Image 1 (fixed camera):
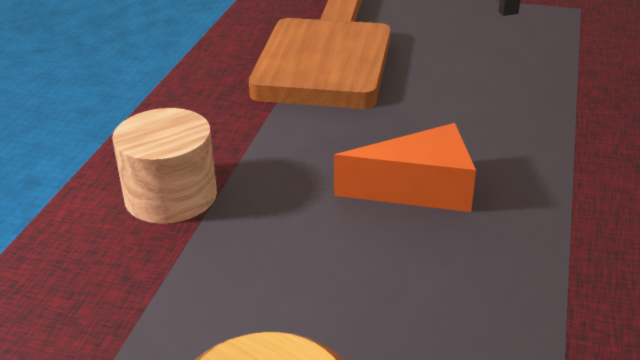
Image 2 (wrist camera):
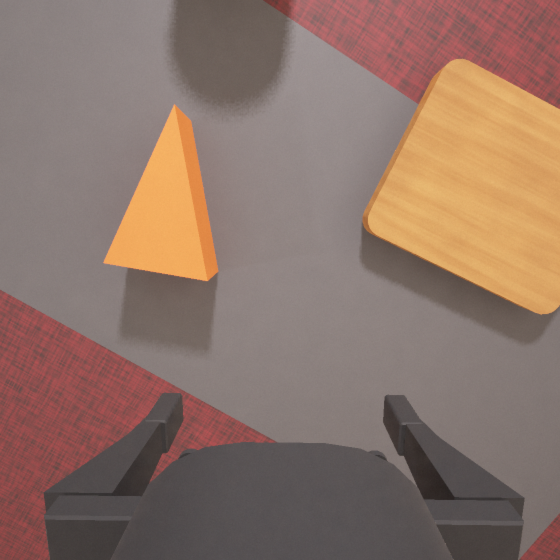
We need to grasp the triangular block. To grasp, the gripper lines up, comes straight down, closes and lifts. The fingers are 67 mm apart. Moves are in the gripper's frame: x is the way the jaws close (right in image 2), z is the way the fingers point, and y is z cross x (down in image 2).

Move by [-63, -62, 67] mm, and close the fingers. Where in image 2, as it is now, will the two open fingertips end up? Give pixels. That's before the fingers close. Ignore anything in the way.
[86, 216] and [223, 216]

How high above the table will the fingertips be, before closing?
36 mm

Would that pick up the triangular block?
No

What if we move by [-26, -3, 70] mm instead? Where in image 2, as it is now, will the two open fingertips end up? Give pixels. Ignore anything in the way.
[169, 330] and [297, 331]
